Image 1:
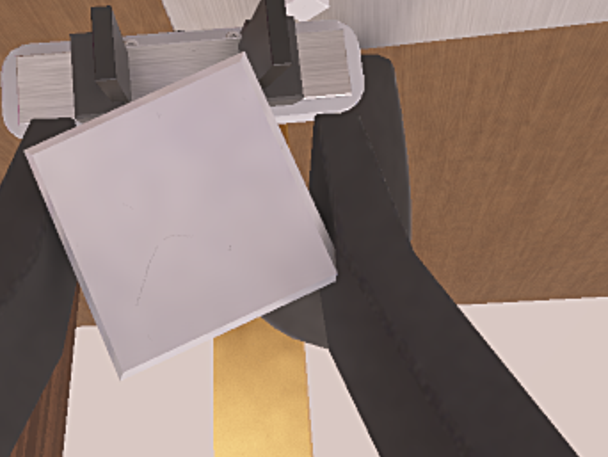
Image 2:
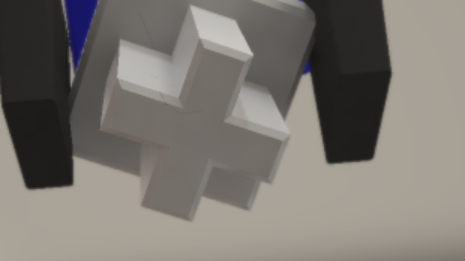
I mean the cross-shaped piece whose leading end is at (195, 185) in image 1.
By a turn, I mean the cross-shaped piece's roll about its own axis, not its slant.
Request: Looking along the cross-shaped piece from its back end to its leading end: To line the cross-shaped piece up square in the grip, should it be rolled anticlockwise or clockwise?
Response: clockwise
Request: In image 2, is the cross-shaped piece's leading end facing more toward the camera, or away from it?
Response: toward
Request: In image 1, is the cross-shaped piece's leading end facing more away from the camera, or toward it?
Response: away
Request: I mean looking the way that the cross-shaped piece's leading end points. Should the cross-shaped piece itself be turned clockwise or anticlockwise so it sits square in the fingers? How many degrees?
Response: clockwise, 23.3 deg
